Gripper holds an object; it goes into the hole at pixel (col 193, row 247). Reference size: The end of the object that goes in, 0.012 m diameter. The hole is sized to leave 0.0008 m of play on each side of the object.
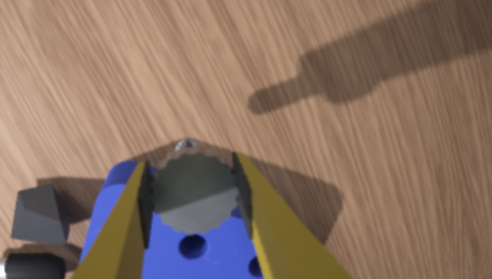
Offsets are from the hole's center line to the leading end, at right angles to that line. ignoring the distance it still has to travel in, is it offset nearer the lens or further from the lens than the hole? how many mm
nearer the lens, 47.9 mm

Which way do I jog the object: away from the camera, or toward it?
away

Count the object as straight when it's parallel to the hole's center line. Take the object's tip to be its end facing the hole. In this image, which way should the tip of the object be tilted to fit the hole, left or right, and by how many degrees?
Right, 2 degrees

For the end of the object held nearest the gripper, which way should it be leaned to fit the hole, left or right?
left
